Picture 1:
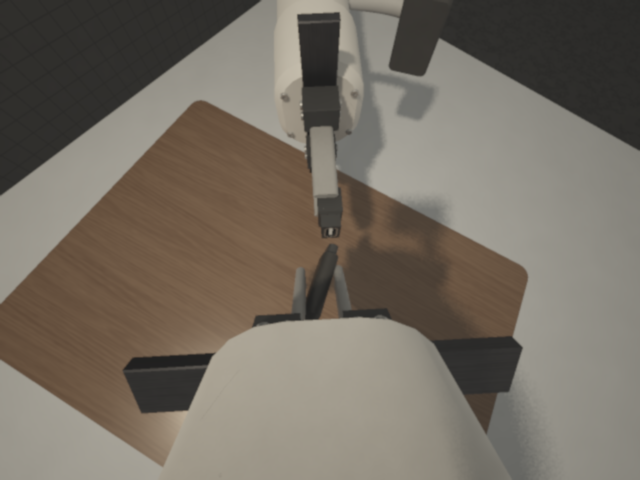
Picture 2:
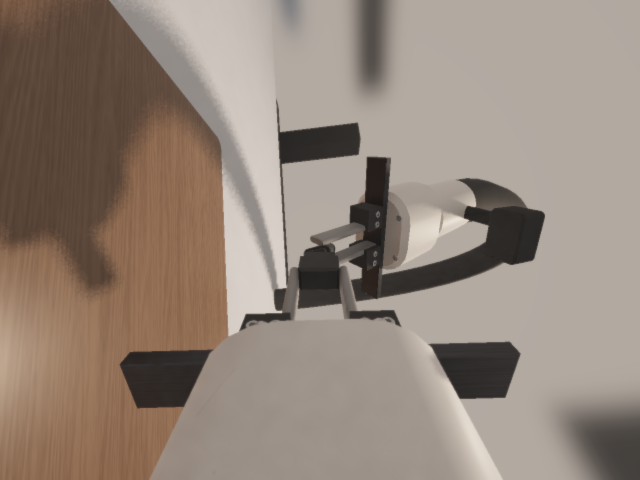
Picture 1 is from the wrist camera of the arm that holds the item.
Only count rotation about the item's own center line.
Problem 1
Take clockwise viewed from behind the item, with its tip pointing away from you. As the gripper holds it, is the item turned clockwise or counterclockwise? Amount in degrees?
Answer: Clockwise, 14.3°
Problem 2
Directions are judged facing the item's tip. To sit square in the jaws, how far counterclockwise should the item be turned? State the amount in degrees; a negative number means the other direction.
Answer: -14.3
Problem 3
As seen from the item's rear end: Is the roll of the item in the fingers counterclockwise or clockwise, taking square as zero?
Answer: Clockwise
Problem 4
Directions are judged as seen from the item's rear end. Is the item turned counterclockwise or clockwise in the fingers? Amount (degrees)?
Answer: Clockwise, 14.3°
